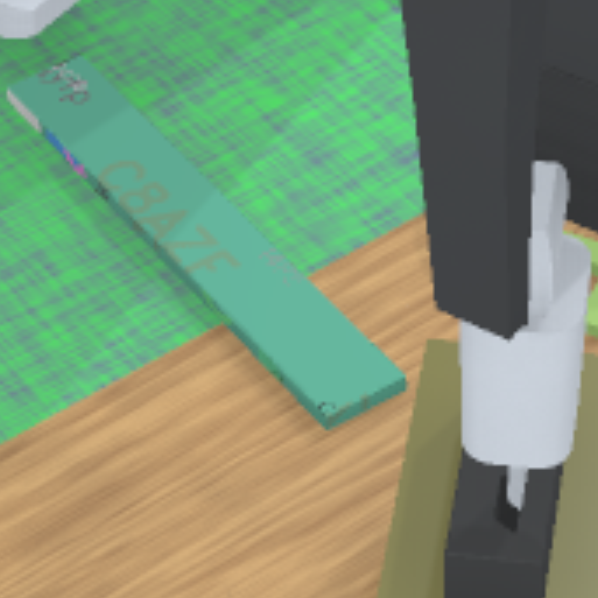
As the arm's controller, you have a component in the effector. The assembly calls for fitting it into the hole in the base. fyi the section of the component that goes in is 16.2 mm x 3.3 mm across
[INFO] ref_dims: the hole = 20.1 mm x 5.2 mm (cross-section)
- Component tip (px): (517, 488)
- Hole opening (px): (509, 498)
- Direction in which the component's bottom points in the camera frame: [0.03, 0.69, 0.72]
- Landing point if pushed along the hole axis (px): (517, 500)
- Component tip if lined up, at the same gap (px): (509, 486)
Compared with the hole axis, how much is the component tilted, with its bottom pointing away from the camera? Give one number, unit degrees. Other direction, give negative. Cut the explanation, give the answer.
0
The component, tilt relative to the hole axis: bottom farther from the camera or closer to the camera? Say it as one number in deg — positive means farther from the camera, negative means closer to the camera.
0
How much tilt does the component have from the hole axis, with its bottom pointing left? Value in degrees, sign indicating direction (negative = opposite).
0
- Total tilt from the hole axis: 0°
